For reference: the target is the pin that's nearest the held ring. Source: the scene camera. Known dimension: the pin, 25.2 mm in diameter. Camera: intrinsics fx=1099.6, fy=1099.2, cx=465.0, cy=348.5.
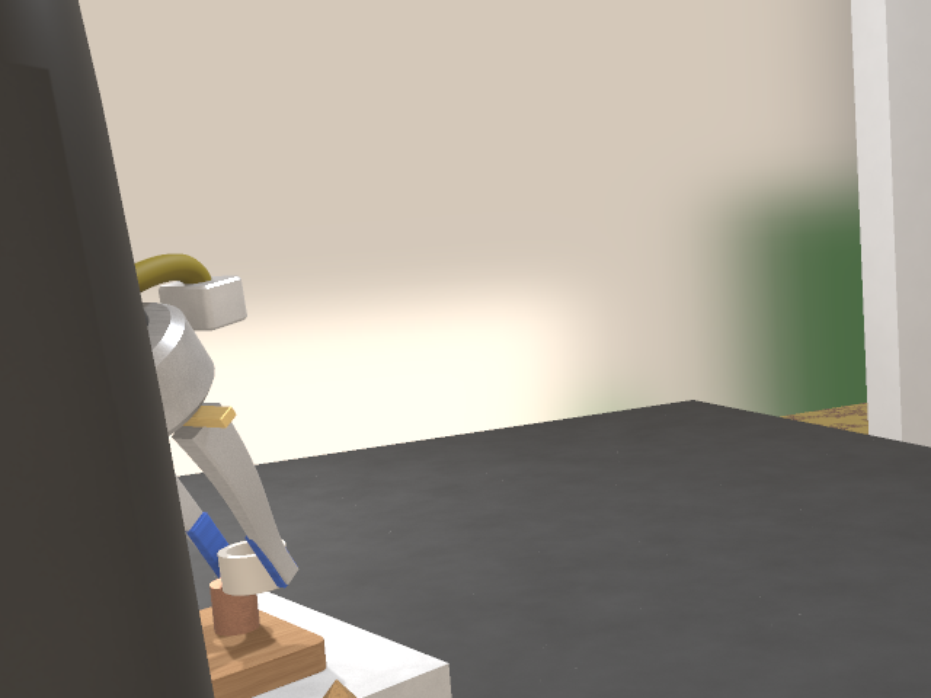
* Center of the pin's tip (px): (232,581)
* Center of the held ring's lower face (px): (256,584)
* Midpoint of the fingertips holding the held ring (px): (258,573)
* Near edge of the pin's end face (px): (233,588)
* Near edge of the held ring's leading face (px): (257,594)
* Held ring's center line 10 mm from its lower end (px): (254,566)
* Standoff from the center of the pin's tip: 1 mm
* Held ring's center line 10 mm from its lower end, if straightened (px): (254,566)
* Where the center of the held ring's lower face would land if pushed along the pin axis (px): (256,585)

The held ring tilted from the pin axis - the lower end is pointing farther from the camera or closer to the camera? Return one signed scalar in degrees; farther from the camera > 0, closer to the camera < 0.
-0.8

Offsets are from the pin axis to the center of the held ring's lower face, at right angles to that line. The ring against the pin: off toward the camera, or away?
toward the camera

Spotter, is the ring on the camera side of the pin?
Yes

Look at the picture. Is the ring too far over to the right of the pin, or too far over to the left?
right

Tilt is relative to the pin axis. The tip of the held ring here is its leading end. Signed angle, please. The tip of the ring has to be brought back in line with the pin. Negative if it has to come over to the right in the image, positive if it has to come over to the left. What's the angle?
2.0°

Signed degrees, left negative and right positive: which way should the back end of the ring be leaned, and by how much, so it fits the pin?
+2.0°
